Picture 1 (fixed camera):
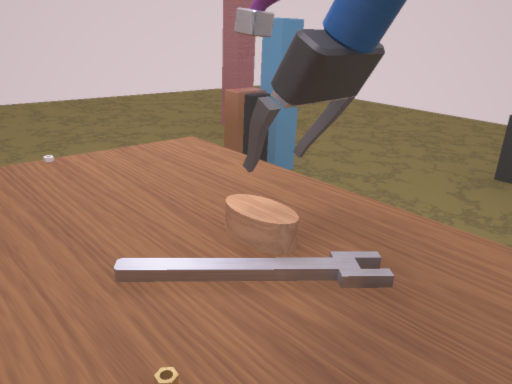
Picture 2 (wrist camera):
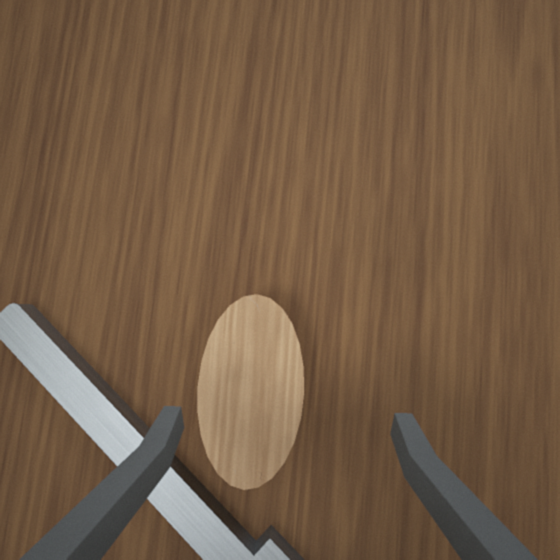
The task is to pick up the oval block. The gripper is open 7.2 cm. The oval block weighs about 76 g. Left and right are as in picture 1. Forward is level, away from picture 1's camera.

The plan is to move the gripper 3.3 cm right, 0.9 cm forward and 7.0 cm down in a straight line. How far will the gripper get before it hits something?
About 5.0 cm
